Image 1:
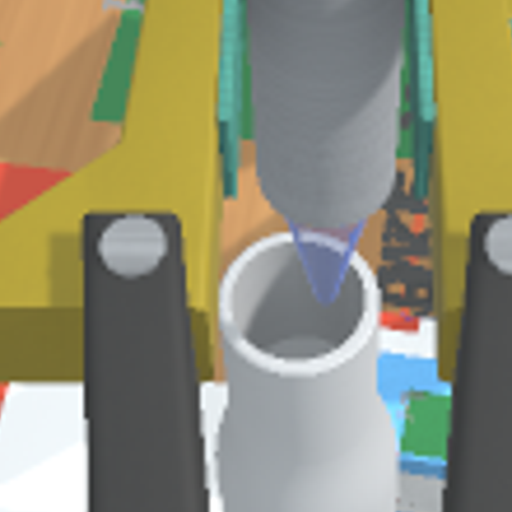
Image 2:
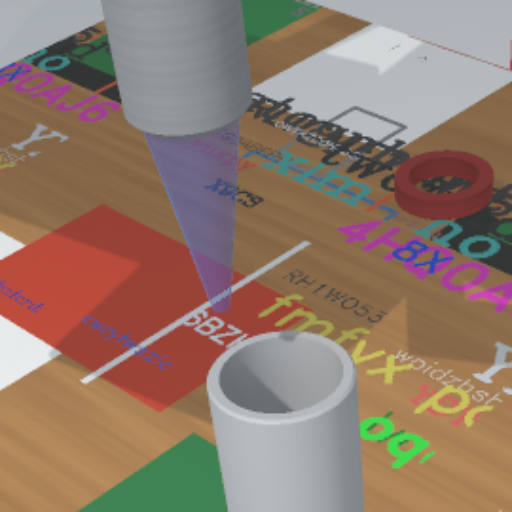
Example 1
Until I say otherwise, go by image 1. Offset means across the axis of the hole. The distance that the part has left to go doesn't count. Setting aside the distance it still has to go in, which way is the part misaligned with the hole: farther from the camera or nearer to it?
Nearer
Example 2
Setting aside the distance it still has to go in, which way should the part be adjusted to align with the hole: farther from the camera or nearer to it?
Farther
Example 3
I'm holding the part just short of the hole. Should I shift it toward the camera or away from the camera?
I should shift it away from the camera.
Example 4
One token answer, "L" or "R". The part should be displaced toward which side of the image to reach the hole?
L
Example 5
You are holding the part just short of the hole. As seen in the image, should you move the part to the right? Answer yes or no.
No
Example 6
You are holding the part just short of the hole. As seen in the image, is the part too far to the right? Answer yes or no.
Yes
